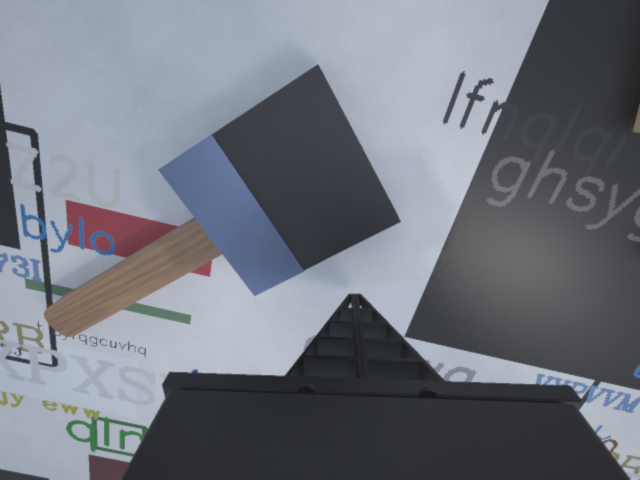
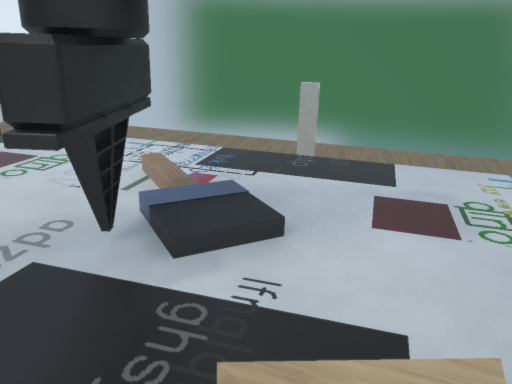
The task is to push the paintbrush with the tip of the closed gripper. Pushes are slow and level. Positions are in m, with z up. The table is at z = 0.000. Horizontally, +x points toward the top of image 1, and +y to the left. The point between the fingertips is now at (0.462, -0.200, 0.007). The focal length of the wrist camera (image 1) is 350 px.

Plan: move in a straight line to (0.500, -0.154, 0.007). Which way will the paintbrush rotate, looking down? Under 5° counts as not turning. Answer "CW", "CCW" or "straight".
CCW

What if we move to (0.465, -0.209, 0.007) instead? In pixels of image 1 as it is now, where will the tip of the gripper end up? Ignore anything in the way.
(374, 293)

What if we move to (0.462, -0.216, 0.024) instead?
(396, 321)

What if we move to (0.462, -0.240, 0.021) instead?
(452, 318)

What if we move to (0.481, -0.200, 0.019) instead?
(357, 274)

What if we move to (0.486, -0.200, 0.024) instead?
(359, 270)

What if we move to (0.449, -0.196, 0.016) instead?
(343, 334)
